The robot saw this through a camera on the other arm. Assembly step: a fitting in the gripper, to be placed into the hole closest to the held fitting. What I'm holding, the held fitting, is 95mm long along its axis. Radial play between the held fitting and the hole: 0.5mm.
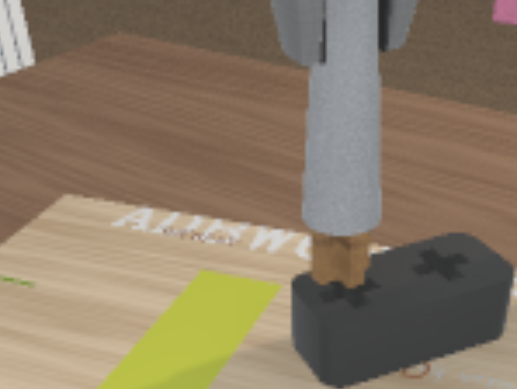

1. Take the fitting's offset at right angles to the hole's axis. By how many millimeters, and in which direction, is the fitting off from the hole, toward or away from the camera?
3.9 mm away from the camera
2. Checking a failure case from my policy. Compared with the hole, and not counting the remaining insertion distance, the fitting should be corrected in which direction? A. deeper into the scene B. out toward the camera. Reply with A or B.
B
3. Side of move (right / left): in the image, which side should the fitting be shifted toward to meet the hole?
Right
